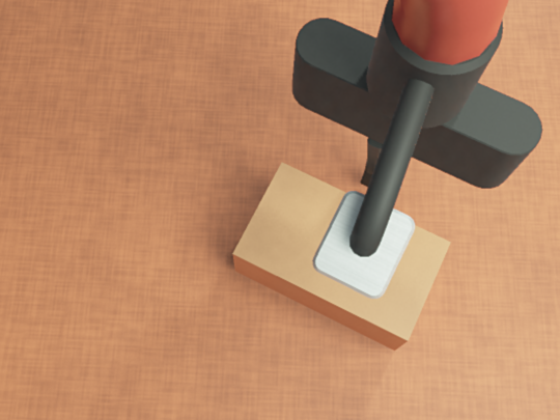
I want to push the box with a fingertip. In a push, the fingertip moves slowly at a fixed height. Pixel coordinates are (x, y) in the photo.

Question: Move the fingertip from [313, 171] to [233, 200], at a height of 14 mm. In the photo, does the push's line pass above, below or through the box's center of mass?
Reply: Above it

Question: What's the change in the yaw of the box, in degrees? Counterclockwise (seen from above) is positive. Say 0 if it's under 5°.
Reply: 20
